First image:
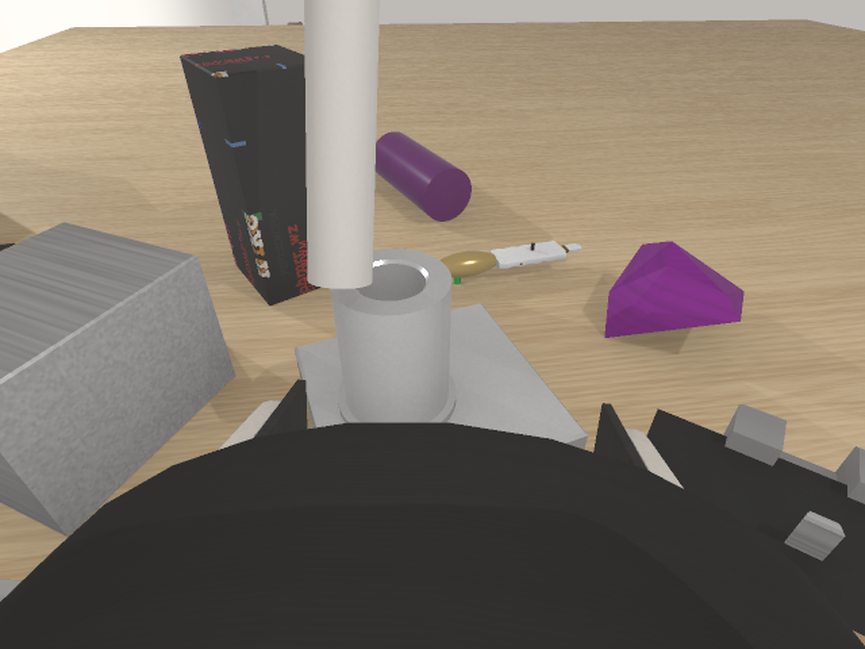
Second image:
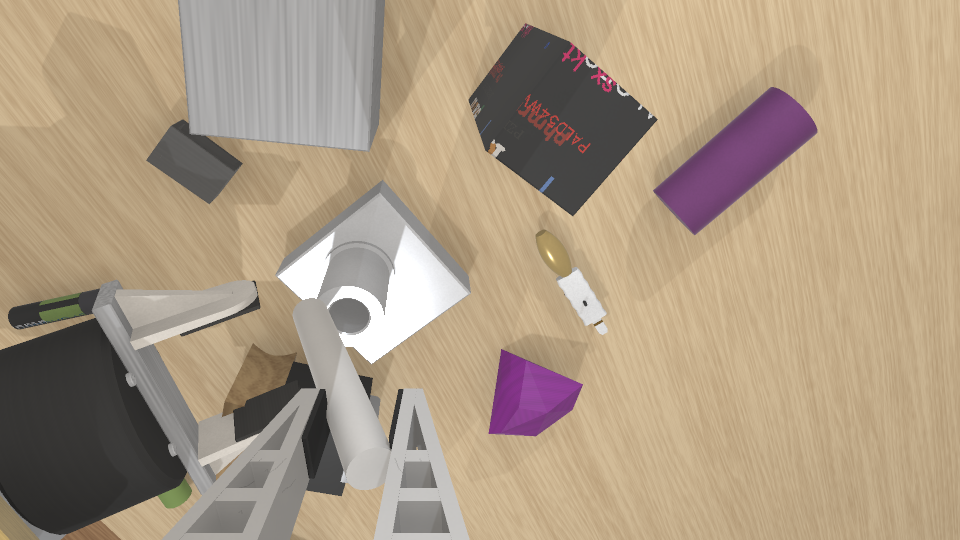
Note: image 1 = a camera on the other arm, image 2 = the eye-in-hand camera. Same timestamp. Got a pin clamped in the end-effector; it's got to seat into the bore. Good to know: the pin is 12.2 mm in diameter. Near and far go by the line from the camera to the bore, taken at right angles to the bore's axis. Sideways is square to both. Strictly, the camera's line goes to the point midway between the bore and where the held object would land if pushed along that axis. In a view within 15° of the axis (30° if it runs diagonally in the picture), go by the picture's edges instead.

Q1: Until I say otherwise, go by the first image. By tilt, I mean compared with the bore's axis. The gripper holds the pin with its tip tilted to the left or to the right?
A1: The tip is tilted to the left.
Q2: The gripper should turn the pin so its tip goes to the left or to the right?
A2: So the tip goes to the right.
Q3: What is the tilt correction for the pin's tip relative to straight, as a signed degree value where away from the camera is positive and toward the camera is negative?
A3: +19.1°
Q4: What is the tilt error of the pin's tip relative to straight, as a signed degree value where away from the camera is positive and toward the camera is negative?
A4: -19.1°
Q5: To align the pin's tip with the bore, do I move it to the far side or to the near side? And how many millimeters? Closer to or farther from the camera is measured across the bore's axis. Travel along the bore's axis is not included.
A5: 8.8 mm to the far side
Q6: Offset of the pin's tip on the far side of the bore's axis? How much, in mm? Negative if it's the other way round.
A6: -8.8
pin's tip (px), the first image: [340, 280]
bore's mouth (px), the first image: [391, 278]
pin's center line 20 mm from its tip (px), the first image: [341, 173]
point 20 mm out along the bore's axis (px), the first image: [386, 191]
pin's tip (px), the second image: [310, 313]
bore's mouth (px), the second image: [348, 317]
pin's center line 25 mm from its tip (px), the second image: [323, 347]
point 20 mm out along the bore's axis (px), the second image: [341, 347]
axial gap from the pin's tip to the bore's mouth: 6.1 mm
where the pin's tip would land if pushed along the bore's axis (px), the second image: [313, 304]
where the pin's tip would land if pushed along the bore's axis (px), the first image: [343, 306]
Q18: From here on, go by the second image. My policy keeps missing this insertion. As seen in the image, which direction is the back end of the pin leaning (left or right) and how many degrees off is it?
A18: Right, 18.0 degrees
